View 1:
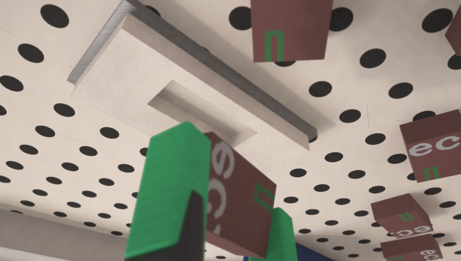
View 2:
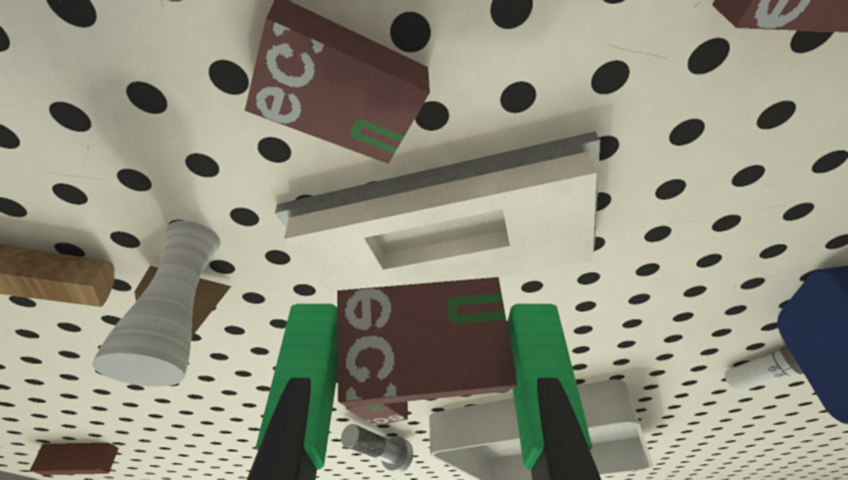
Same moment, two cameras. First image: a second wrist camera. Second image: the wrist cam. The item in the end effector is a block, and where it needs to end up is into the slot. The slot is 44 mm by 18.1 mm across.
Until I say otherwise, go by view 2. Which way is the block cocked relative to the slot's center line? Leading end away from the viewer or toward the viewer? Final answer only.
toward
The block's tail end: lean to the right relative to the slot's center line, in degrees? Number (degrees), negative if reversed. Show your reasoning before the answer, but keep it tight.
Leading end at (418,291)
20 mm back along its center line: (426,377)
If it were straight, that would be at (420,371)
The difference has a component of 5.3 px to the right
At about 4.64 px/mm, that's 5.3 / 4.64 = 1.1 mm
Its tail end leans asin(1.1 / 20) = 3° that way, so its leading end points to the left
Answer: 3
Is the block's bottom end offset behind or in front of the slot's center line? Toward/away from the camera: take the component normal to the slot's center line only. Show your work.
View 2: leading end at (418,291), slot at (438,241)
View 1: leading end at (233,162), slot at (204,119)
Let g be the gap along the axis, d the offset away from view 2's camera, and s the offset to the right in view 2
s ≈ -6.0 mm
In view 2 it looks 11.5 mm out along the axis: 0.77 g + 0.63 d + 0.02 s = 11.5
In view 1 it looks 10.5 mm across the axis (right is positive): -0.74 d + 0.68 s = 10.5
Solving: g = 31.2 mm, d = -19.7 mm
Answer: in front
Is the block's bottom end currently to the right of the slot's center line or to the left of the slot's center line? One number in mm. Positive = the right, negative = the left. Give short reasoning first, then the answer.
Leading end at (418,291), slot at (438,241)
Gap along the axis ≈ 31.2 mm
Pushed straight in, it lands at (416,199)
Its miss has a component of 19.8 px to the left
Scale that way ≈ 3.29 px/mm
Offset = 19.8 / 3.29 = 6.0 mm
Answer: -6.0
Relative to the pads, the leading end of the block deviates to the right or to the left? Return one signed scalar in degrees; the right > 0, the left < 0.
-5
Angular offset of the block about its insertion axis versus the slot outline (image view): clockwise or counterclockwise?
clockwise
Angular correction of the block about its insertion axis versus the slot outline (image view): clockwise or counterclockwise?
counterclockwise
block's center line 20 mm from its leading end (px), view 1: (219,226)
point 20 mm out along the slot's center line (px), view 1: (199,159)
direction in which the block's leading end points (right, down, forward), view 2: [-0.09, -0.90, 0.44]
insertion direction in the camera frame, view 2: [-0.03, -0.77, 0.64]
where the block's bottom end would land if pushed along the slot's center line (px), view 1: (236,91)
